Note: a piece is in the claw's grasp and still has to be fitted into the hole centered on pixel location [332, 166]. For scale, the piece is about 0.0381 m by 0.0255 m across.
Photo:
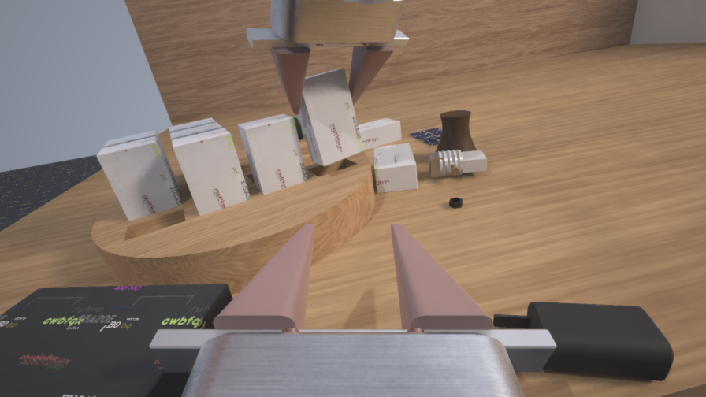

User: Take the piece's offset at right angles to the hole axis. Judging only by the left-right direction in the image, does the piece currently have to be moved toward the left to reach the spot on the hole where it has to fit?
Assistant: Yes

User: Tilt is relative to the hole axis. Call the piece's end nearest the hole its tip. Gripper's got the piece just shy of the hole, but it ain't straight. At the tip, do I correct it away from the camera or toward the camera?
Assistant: Away

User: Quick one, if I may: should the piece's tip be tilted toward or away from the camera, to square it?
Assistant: Away

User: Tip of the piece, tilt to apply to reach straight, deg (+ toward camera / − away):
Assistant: -3°

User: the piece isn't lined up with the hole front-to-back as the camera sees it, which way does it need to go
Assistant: back, away from the camera

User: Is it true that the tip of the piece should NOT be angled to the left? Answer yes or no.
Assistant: no

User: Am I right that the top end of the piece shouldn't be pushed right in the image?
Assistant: No
